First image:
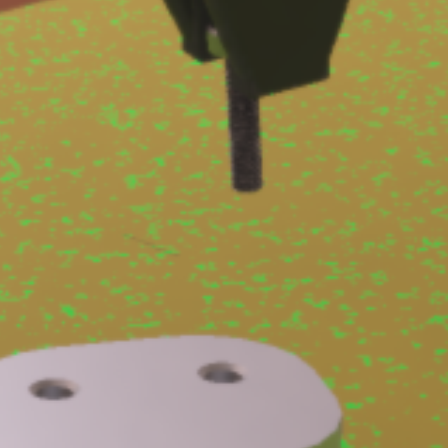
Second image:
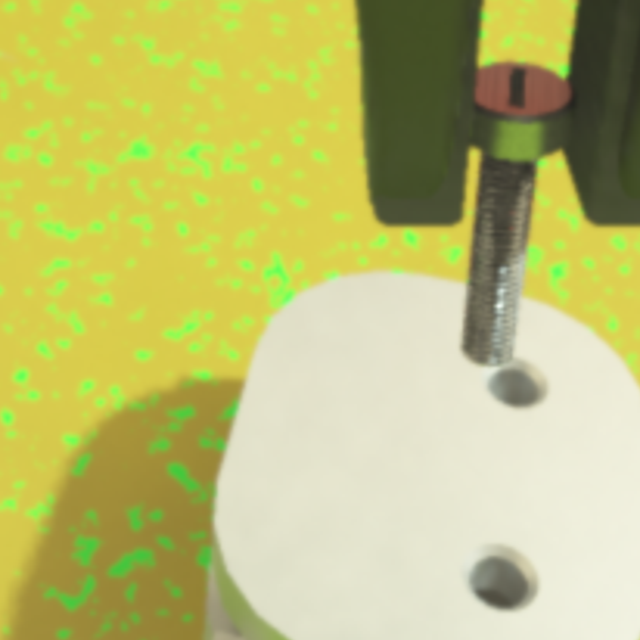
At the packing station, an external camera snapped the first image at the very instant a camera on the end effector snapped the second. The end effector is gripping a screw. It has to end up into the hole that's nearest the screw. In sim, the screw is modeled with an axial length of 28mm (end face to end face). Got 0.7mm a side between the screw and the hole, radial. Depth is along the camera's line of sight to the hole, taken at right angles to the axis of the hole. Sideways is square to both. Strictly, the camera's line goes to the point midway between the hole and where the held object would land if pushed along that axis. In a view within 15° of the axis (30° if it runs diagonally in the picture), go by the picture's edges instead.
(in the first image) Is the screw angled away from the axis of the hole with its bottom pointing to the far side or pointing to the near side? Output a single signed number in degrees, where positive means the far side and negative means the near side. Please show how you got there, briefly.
If it were straight, the screw would be seen about 70° from end-on
It's seen about 63° from end-on
Its tail end leans 70 - 63 = 7° to the near side, so its bottom points to the far side
Answer: 7
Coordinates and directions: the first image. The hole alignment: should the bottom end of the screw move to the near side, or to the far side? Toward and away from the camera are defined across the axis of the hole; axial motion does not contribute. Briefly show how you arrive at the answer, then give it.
The first image: bottom at (247, 186), hole at (223, 372)
The second image: bottom at (487, 350), hole at (500, 577)
Let g be the gap along the axis, d the offset away from the first image's camera, and s the offset to the right in the first image
s ≈ 3.5 mm
In the first image it looks 29.3 mm out along the axis: 0.91 g + 0.41 d = 29.3
In the second image it looks -7.5 mm across the axis (right is positive): 1.0 d - 0.08 s = -7.5
Solving: g = 35.5 mm, d = -7.2 mm
Answer: far side
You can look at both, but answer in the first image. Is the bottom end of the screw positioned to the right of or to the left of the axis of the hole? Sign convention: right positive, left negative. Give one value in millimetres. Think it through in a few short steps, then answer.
Bottom at (247, 186), hole at (223, 372)
Gap along the axis ≈ 35.5 mm
Pushed straight in, it lands at (245, 391)
Its miss has a component of 21.8 px right
Scale that way ≈ 6.23 px/mm
Offset = 21.8 / 6.23 = 3.5 mm
Answer: 3.5
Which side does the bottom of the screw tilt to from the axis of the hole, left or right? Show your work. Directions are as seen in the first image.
Bottom at (247, 186)
10 mm back along its center line: (244, 129)
If it were straight, that would be at (248, 126)
The difference has a component of 3.7 px left
At about 6.61 px/mm, that's 3.7 / 6.61 = 0.6 mm
Its tail end leans asin(0.6 / 10) = 3° that way, so its bottom points right
Answer: right
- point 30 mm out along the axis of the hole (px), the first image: (224, 203)
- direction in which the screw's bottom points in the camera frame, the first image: [0.16, 0.88, 0.45]
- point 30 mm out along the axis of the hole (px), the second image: (561, 396)
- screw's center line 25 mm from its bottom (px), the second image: (513, 118)
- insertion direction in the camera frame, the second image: [-0.08, 0.78, 0.63]
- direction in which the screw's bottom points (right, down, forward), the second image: [0.00, 0.84, 0.54]
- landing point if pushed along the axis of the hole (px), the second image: (426, 571)
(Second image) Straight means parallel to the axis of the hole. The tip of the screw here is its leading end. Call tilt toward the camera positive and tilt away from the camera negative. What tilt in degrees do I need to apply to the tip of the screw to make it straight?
-4°
